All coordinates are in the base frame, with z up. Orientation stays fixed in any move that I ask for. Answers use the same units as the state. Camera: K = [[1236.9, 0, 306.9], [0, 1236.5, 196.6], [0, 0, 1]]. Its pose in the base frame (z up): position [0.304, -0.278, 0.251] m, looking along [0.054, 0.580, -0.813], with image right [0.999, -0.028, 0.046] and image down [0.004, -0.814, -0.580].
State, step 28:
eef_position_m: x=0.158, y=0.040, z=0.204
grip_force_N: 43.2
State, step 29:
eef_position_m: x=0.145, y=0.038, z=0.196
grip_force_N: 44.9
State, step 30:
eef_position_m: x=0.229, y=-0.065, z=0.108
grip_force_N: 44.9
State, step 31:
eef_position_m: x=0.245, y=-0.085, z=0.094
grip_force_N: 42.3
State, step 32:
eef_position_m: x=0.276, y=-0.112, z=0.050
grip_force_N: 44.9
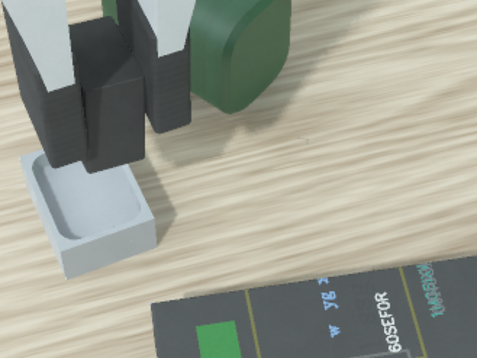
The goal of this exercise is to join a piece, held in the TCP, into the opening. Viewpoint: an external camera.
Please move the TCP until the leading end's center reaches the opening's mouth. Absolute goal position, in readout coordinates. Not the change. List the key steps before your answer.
Now at x=0.276, y=-0.112, z=0.050
Move by x=-0.007, y=0.006, z=-0.028
x: 0.276 - 0.007 = 0.269
y: -0.112 + 0.006 = -0.106
z: 0.050 - 0.028 = 0.022
Final answer: x=0.269, y=-0.106, z=0.022

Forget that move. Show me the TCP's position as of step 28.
x=0.158, y=0.040, z=0.204

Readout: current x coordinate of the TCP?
0.276 m
